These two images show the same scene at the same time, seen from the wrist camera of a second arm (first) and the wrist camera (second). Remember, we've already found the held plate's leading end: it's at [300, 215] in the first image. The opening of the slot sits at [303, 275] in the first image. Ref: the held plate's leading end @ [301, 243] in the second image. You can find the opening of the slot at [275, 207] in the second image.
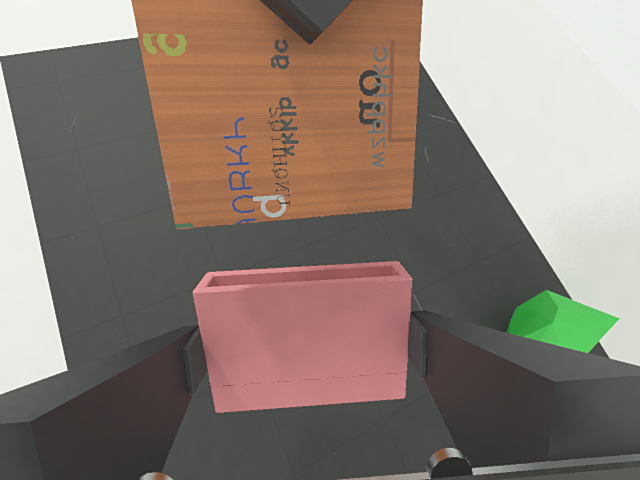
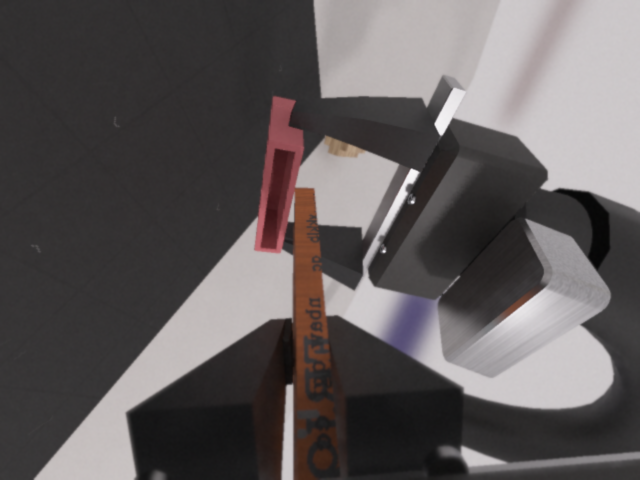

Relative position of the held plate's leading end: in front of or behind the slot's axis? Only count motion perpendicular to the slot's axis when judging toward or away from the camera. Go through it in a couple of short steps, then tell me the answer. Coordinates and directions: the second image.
The second image: leading end at [301, 243], slot at [275, 207]
The first image: leading end at [300, 215], slot at [303, 275]
Let g be the gap along the axis, d the offset away from the second image's camera, and s the offset to the right in the second image
s ≈ 11.6 mm
In the second image it looks 14.2 mm out along the axis: 0.64 g + 0.77 d - 0.05 s = 14.2
In the first image it looks 14.8 mm out along the axis: 0.91 g - 0.05 d - 0.41 s = 14.8
Solving: g = 21.6 mm, d = 1.3 mm
Final answer: behind

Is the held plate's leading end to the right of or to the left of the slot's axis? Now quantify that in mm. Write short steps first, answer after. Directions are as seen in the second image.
Leading end at [301, 243], slot at [275, 207]
Gap along the axis ≈ 21.6 mm
Pushed straight in, it lands at [300, 209]
Its miss has a component of 25.3 px to the right
Scale that way ≈ 2.18 px/mm
Offset = 25.3 / 2.18 = 11.6 mm
Final answer: right, 11.6 mm

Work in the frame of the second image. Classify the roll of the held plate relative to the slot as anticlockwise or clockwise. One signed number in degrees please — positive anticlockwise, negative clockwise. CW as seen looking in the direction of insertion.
9

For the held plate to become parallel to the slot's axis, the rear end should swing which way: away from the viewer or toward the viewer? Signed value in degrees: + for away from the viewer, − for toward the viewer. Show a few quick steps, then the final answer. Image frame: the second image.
If it were straight, the held plate would be seen about 46° from end-on
It's seen about 46° from end-on
Its rear end leans 46 - 46 = 0°
Final answer: 0

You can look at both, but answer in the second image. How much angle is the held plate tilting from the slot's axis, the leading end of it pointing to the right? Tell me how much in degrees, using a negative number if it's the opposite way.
0

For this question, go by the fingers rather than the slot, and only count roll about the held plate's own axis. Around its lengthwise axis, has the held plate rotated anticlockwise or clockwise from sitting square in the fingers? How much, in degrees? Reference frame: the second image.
clockwise, 5°

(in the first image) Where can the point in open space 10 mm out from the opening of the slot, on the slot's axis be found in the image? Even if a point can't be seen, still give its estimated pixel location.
[301, 244]

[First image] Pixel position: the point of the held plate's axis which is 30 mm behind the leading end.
[292, 81]

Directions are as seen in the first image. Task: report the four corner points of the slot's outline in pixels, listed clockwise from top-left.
[213, 275], [392, 264], [399, 274], [205, 286]

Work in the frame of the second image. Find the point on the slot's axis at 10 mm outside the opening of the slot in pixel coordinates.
[274, 221]

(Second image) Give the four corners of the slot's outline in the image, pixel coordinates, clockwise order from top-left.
[274, 148], [295, 152], [275, 249], [260, 248]

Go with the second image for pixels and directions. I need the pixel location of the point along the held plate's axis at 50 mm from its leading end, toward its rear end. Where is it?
[305, 365]

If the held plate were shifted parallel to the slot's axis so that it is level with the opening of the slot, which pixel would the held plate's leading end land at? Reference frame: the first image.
[305, 292]
